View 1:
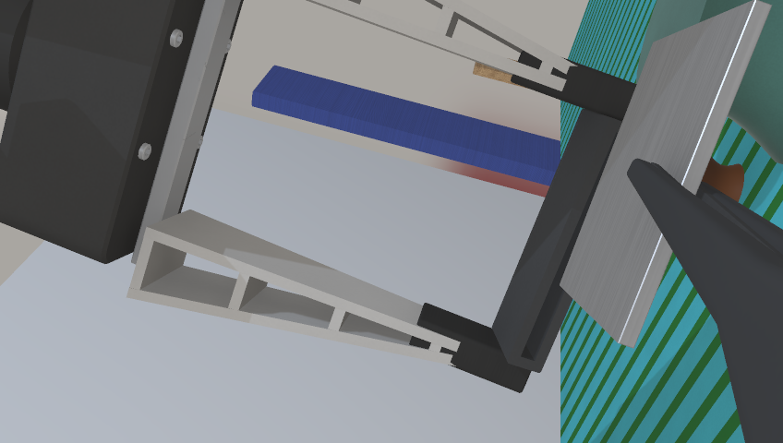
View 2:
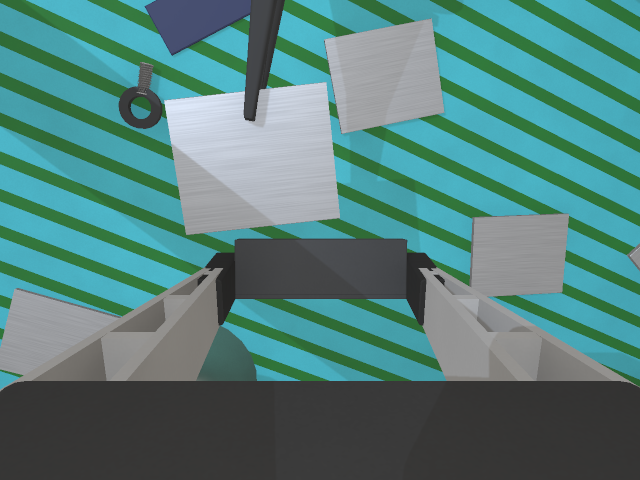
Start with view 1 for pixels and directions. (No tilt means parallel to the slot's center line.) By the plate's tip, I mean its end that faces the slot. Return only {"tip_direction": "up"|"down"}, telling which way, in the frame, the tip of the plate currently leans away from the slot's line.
{"tip_direction": "down"}
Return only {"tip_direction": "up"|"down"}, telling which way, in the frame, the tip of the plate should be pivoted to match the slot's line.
{"tip_direction": "up"}
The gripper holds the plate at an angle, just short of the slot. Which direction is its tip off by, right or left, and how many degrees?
Right, 4 degrees
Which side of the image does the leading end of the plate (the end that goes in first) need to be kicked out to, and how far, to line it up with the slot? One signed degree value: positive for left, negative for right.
4°
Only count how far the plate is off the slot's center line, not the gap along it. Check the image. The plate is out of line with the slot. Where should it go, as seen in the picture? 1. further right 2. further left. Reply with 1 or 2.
2
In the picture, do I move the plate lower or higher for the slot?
Move it lower in the picture.
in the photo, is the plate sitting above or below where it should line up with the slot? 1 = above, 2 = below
1
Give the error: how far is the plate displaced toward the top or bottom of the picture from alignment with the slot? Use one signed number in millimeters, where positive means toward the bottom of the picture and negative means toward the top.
-24 mm
